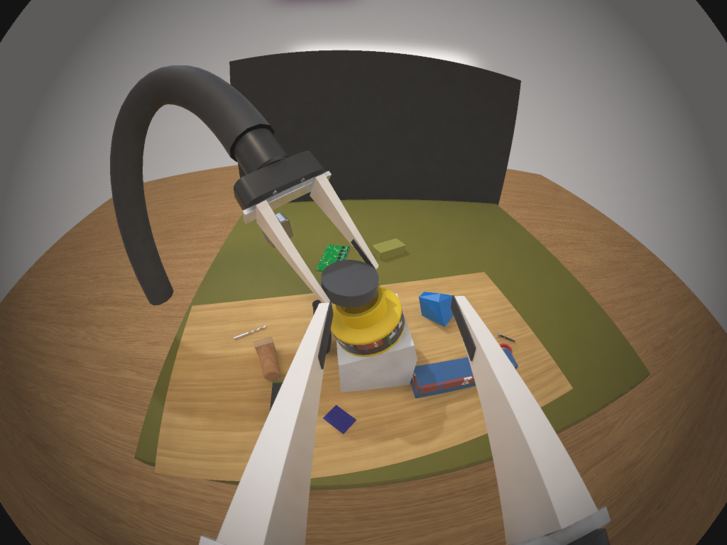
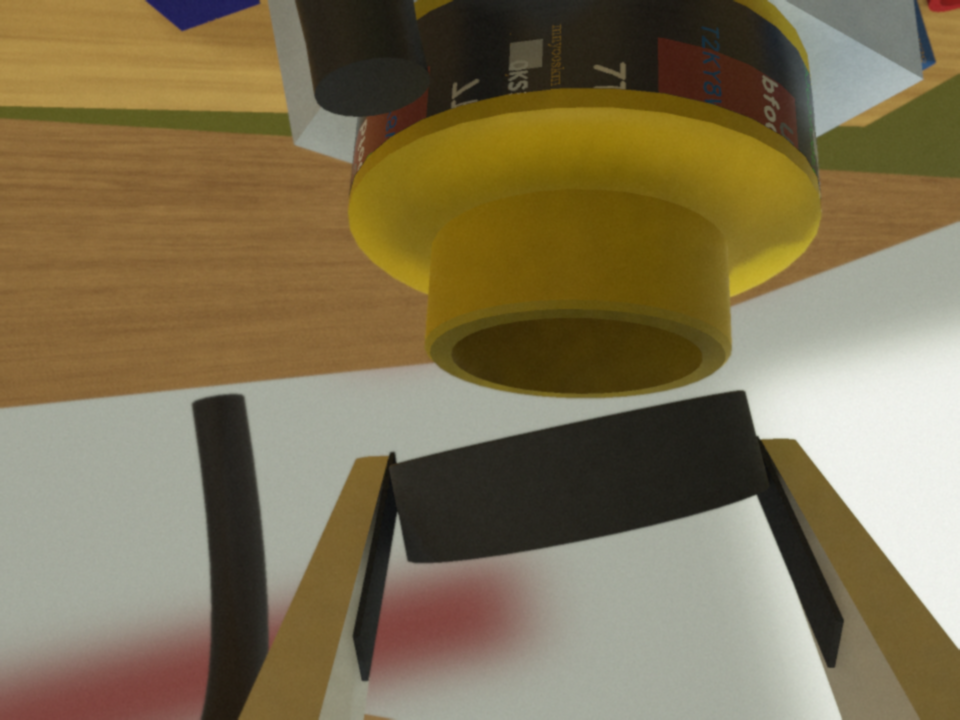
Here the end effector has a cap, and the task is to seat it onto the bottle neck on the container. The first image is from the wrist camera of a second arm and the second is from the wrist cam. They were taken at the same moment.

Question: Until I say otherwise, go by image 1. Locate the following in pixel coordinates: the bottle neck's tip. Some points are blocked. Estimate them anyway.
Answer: x=358, y=298
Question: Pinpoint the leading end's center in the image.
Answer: x=349, y=287
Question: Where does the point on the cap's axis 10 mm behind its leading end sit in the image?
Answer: x=349, y=280
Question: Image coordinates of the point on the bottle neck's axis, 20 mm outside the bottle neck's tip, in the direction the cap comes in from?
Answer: x=353, y=284
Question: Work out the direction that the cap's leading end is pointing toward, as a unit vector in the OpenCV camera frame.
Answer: [-0.05, 0.79, 0.61]
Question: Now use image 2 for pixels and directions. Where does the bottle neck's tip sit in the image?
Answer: x=574, y=361
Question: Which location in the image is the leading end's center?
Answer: x=563, y=429
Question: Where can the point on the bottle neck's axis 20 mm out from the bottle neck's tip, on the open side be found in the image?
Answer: x=572, y=476
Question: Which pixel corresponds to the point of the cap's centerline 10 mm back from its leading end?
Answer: x=577, y=490
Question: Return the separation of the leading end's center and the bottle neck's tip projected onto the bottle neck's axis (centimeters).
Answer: 1.36 cm
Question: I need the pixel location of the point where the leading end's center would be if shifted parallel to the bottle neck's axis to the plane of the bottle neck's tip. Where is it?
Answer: x=565, y=349
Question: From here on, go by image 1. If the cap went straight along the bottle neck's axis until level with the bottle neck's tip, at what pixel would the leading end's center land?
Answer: x=353, y=296
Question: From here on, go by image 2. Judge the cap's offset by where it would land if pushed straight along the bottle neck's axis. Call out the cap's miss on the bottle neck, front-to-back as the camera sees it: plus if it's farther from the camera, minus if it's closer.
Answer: -6.5 mm
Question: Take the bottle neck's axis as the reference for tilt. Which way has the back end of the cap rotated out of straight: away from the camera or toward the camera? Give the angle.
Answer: Away from the camera, 12°
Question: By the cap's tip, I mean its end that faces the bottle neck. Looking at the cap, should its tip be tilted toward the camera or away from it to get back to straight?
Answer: away
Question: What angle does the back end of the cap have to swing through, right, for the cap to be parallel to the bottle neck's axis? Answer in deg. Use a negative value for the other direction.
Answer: -14
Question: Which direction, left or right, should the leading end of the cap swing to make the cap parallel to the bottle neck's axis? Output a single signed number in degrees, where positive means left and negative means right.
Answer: -14
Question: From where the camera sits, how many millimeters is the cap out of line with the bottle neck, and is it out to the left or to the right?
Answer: 1.6 mm, to the left
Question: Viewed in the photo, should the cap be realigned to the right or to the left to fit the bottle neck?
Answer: Right
